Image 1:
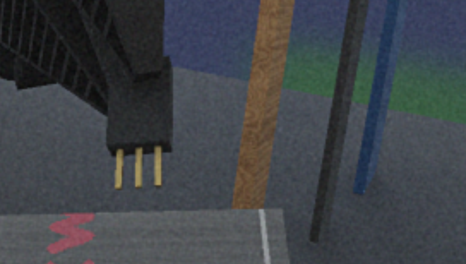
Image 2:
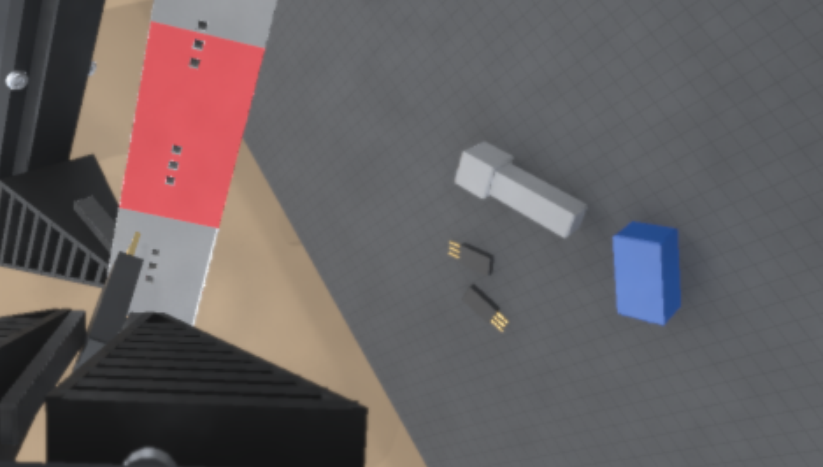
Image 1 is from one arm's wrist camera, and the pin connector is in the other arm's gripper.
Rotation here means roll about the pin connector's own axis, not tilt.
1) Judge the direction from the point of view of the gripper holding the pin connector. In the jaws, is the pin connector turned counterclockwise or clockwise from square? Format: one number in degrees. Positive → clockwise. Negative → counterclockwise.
23

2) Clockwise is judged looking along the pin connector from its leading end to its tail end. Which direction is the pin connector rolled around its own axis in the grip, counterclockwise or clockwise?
counterclockwise

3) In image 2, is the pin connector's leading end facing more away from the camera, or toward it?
away
